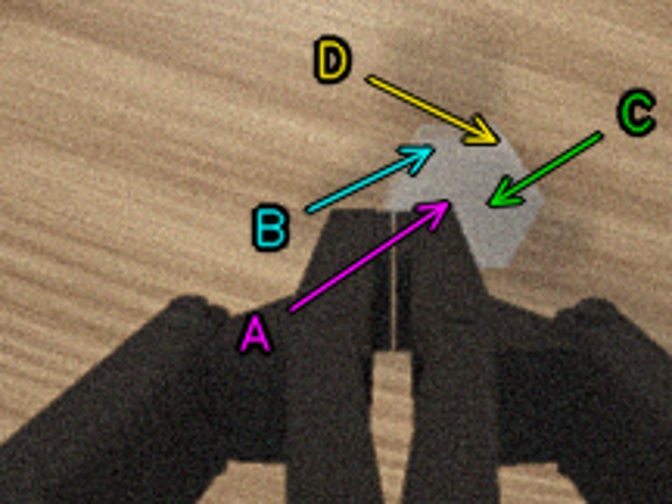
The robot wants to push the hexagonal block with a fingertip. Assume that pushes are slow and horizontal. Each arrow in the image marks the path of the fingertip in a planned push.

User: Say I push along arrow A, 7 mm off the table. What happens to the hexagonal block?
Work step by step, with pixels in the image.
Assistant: The push goes from (291, 309) to (445, 205).
In the image, it goes mostly right.
The center of mass is at (462, 195).
The push's line passes through the center of mass.
Pushing right, through the center of mass, slides it with almost no turn.
Answer: It slides along with almost no turn.
